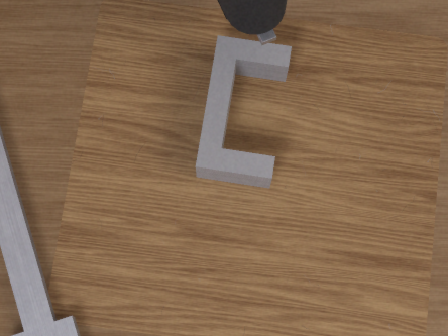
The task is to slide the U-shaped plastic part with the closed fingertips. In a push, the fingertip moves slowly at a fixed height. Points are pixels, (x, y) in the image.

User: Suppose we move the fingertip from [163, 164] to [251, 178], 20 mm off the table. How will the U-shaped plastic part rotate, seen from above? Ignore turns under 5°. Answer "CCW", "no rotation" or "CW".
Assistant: CCW
